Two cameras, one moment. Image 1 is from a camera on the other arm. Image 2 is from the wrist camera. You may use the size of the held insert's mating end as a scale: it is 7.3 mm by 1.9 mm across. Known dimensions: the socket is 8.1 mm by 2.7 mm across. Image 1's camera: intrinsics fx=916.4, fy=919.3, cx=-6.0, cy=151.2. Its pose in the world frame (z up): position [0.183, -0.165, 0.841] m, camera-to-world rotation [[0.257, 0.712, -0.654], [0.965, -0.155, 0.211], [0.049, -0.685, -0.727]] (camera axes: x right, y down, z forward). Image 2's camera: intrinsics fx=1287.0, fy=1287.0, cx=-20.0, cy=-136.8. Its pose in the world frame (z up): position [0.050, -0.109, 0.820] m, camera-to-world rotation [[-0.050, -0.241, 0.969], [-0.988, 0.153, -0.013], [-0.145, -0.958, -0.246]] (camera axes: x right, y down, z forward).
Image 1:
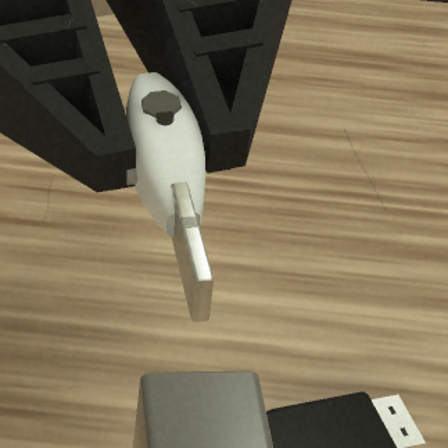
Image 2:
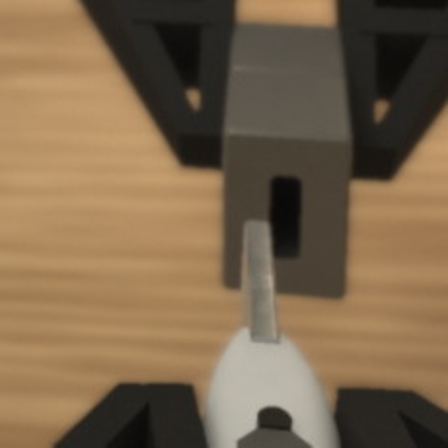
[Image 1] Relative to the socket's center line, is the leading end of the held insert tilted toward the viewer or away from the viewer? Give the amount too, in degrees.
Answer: toward, 2°
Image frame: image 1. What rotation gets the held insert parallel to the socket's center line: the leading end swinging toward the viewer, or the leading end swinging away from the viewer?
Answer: away
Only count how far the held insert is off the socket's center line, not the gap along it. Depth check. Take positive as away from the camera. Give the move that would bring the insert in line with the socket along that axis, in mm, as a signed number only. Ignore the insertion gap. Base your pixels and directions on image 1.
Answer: +2.4
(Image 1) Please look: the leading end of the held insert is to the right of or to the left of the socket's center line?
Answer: right
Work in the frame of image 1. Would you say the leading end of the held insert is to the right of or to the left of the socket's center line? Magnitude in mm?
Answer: right, 2.8 mm
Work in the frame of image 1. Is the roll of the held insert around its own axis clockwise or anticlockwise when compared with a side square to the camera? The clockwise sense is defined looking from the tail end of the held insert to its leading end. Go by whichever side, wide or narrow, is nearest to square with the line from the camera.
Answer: anticlockwise
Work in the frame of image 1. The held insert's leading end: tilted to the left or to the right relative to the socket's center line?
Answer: right
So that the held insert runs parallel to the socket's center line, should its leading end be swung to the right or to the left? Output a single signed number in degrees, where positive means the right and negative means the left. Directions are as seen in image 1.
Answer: -4
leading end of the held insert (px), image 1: (202, 301)
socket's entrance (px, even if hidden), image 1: (190, 412)
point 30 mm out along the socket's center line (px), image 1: (157, 182)
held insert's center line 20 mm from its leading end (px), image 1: (167, 165)
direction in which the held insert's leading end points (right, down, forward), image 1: [0.04, 0.69, -0.73]
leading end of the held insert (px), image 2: (255, 258)
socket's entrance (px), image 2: (285, 217)
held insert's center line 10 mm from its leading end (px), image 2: (260, 346)
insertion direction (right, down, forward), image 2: [0.22, -0.29, 0.93]
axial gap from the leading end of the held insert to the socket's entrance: 10.9 mm
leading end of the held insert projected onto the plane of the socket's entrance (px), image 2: (257, 186)
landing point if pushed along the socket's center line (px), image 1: (218, 397)
